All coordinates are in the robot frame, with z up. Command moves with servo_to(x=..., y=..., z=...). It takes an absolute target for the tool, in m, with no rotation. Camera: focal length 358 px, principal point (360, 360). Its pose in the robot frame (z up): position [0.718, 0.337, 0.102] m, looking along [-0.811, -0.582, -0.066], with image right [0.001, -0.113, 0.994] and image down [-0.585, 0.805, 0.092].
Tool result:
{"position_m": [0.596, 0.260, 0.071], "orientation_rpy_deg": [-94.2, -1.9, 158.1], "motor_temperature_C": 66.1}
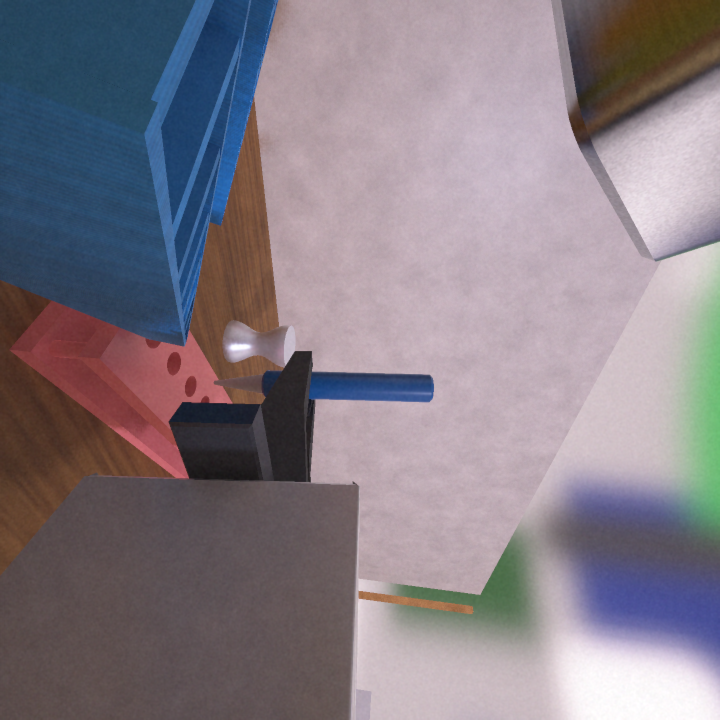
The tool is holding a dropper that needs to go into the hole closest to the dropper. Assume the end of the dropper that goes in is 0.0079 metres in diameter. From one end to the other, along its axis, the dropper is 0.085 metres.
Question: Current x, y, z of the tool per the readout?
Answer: [0.596, 0.260, 0.071]
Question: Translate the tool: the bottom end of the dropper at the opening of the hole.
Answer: servo_to(x=0.593, y=0.261, z=0.061)
